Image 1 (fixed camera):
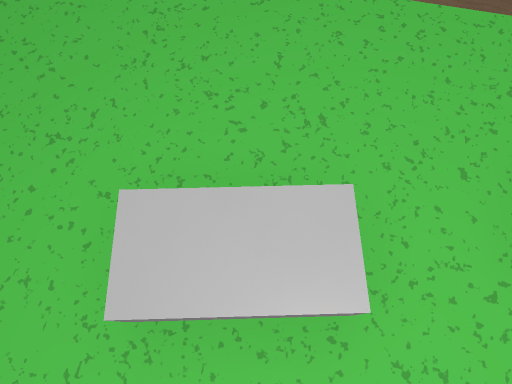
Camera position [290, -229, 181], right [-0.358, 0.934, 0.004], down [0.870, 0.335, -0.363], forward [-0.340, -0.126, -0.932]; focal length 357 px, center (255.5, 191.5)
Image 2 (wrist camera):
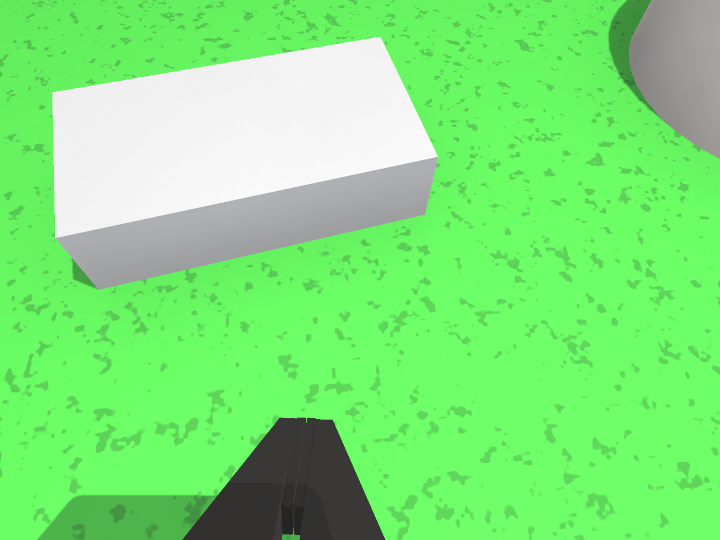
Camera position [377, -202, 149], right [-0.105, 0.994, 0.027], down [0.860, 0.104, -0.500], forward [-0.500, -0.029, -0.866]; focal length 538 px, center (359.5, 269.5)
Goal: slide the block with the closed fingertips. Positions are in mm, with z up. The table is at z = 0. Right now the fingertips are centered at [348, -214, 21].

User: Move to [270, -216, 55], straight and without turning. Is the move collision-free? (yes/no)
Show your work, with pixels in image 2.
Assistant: Path of the gripper's tip: [306, 430] to [338, 84]
Height above the table: 21 mm to 55 mm
Nothing is in the way.
Answer: yes
